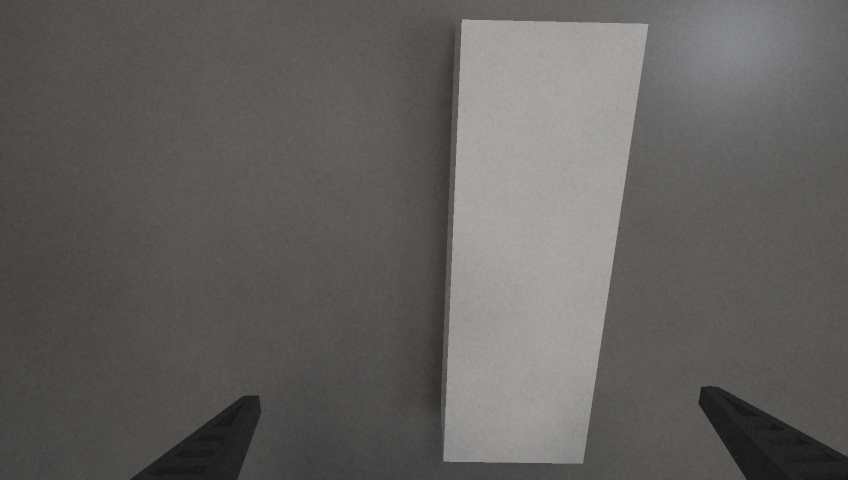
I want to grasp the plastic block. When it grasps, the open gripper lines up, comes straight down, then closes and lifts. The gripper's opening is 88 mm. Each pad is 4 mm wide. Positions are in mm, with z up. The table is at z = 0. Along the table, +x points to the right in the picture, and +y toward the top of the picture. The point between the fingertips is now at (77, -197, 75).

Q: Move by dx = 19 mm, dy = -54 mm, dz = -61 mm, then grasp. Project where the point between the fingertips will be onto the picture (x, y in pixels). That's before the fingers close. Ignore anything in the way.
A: (513, 422)

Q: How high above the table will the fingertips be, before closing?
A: 14 mm

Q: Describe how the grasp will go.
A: It's held firmly, and lifts cleanly.

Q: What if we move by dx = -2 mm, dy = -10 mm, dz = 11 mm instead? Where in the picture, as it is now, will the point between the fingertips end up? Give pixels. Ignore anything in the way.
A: (474, 479)

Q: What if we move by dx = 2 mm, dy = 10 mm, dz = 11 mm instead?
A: (496, 392)
